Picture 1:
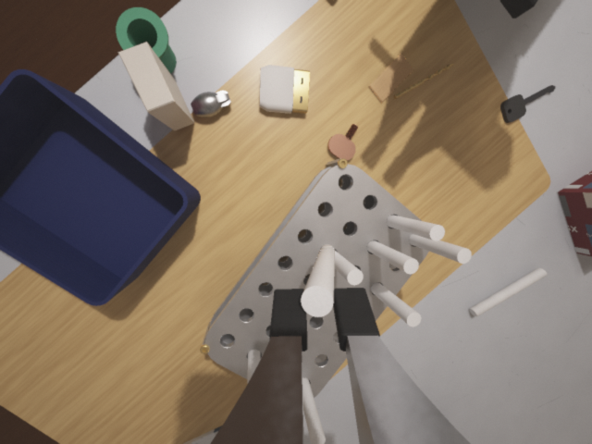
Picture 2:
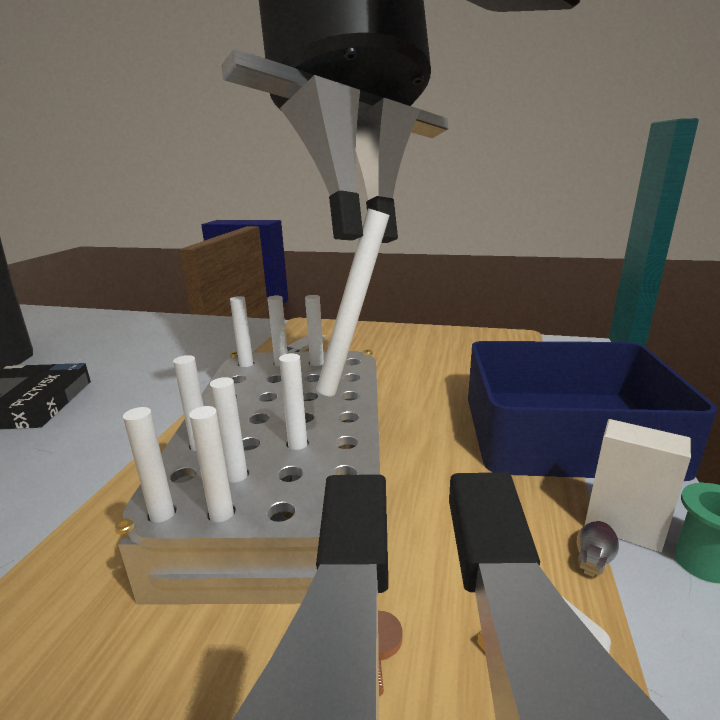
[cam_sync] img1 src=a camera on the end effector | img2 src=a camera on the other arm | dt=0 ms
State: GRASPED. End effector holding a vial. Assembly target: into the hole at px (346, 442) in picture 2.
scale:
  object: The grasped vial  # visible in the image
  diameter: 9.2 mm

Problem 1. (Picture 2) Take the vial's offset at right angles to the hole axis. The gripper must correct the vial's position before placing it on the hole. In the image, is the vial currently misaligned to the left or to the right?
To the left
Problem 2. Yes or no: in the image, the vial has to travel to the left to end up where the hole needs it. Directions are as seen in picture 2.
No
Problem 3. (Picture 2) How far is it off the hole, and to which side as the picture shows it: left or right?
8.5 mm to the left
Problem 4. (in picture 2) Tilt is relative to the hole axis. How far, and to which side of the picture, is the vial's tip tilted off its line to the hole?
19° to the left
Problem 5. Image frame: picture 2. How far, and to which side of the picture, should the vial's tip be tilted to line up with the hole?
19° to the right
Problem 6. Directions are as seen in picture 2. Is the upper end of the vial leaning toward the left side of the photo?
No
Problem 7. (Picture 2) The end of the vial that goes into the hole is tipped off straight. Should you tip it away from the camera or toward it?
away
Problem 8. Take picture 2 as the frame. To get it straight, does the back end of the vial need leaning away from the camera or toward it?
Toward the camera
